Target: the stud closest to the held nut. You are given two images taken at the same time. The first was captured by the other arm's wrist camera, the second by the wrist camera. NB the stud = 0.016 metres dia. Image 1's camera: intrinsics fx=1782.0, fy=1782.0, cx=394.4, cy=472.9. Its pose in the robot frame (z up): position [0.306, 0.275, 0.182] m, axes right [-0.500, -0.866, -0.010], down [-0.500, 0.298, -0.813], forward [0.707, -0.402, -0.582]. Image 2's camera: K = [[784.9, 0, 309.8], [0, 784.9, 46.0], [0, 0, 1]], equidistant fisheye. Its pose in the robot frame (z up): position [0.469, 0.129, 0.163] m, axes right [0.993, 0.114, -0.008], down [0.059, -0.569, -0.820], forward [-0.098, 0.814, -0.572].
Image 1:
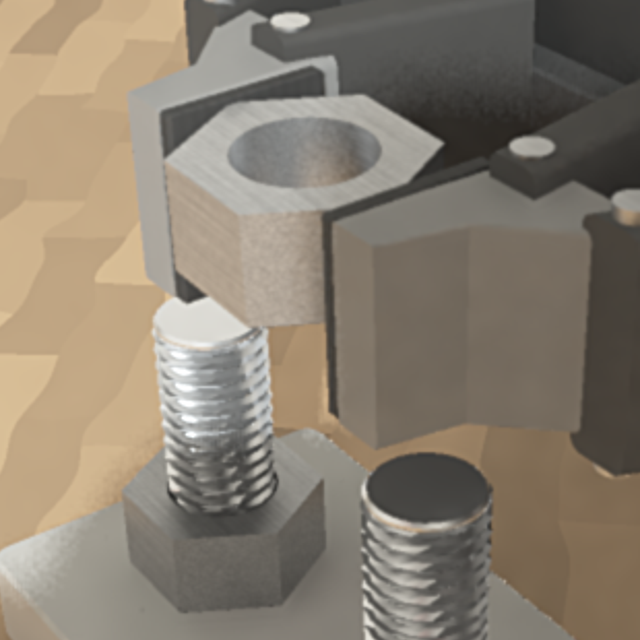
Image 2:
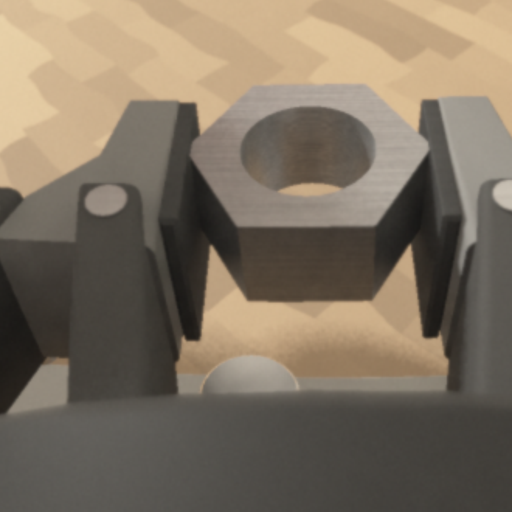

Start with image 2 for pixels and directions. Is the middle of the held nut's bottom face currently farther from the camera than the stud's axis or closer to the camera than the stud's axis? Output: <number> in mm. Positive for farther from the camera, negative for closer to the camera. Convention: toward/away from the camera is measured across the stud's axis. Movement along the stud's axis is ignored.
8.1
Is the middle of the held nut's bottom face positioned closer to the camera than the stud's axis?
No
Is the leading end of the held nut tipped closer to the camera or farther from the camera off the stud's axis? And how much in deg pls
1.4° closer
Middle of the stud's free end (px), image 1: [426, 487]
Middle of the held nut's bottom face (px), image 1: [310, 263]
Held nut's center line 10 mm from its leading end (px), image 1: [306, 182]
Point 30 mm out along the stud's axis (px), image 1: [426, 264]
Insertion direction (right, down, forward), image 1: [0.01, 0.81, 0.58]
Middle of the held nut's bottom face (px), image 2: [311, 226]
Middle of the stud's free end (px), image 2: [249, 394]
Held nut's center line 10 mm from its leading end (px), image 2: [308, 170]
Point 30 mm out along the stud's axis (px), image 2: [232, 274]
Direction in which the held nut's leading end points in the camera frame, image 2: [0.03, 0.83, 0.55]
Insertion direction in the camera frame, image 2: [0.01, 0.82, 0.57]
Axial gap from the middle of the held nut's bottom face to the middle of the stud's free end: 29.0 mm
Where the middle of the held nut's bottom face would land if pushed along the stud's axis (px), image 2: [312, 347]
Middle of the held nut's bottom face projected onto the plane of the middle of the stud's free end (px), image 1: [319, 476]
